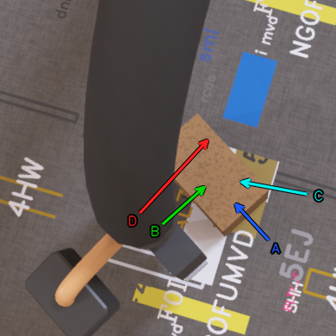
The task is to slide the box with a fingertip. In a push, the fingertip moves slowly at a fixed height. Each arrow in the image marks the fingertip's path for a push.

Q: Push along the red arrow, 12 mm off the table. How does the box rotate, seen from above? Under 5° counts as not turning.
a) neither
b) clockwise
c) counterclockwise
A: b
